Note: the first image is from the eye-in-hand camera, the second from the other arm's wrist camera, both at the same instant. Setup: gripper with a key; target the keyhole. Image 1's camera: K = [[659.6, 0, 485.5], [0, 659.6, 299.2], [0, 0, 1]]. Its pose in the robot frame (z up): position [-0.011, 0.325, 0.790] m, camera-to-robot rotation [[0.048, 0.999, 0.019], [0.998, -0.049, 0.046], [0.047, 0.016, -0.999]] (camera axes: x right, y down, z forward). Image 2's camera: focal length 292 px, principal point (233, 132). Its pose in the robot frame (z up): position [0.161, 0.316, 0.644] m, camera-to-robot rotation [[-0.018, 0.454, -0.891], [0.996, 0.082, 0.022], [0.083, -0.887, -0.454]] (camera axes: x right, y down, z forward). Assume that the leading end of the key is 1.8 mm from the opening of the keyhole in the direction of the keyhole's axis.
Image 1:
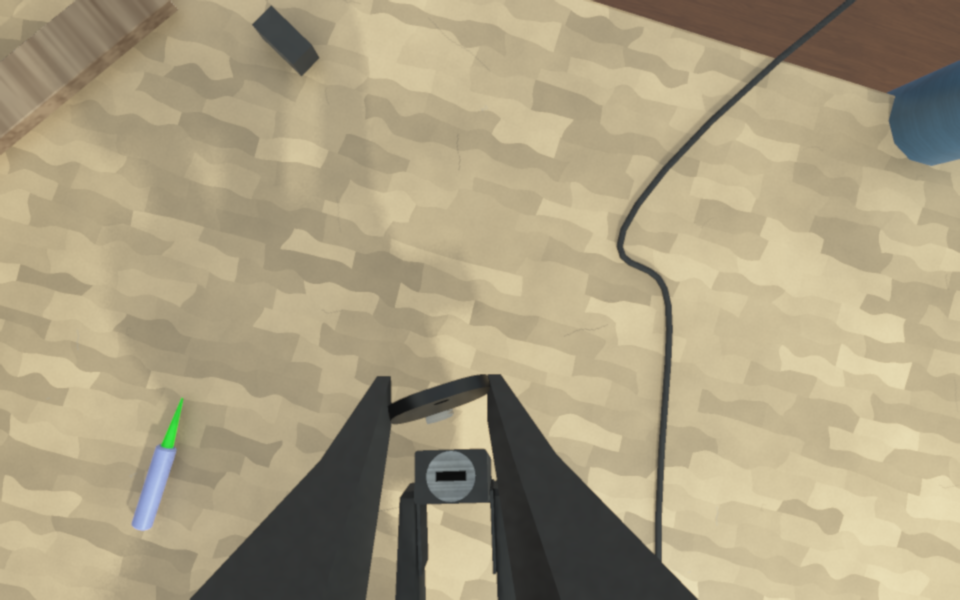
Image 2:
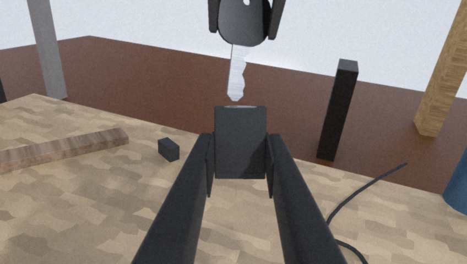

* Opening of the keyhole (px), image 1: (450, 476)
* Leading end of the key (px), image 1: (439, 417)
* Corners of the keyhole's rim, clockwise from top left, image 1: (435, 471), (466, 470), (466, 480), (435, 481)
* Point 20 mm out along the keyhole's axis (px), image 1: (443, 473)
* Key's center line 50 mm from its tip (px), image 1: (439, 393)
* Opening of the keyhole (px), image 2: (240, 106)
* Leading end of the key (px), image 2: (234, 100)
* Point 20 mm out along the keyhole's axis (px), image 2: (240, 59)
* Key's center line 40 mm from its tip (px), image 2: (244, 15)
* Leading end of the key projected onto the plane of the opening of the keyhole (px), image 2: (234, 104)
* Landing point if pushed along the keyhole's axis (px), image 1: (440, 418)
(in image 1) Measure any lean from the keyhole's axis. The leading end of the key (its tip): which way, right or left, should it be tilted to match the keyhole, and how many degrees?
Right, 7°
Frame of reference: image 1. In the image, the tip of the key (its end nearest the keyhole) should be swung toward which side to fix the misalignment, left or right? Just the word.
right
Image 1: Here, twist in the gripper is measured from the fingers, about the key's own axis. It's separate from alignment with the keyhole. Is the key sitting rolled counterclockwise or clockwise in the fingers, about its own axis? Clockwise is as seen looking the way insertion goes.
Counterclockwise
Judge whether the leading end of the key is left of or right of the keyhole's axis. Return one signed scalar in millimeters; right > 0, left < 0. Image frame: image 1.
-3.4
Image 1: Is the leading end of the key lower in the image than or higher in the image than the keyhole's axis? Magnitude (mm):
Higher, 16.9 mm
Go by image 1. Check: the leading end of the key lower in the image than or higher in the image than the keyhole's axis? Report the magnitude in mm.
Higher, 16.9 mm
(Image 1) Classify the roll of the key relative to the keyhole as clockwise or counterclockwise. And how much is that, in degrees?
Counterclockwise, 17°
